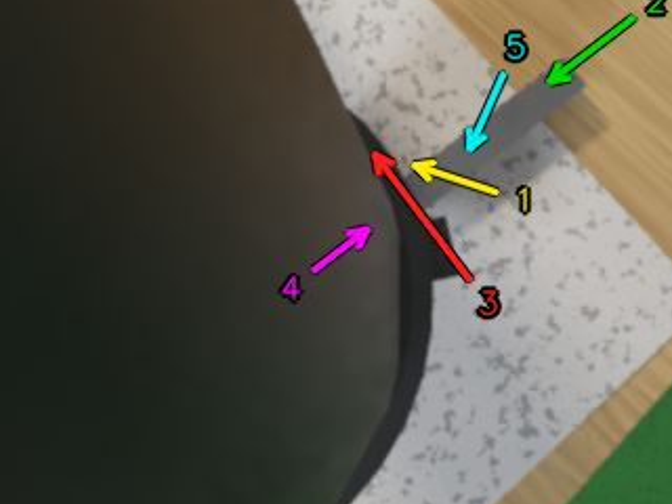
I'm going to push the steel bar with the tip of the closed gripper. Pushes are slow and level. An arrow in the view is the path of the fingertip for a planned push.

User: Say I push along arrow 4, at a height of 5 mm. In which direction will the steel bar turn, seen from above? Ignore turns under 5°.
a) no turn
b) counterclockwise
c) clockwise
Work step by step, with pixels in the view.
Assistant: The push goes from (314, 270) to (367, 229).
In the view, it goes mostly right.
The center of mass is at (467, 152).
The push's line passes through the center of mass.
Pushing right, through the center of mass, slides it with almost no turn.
Answer: a
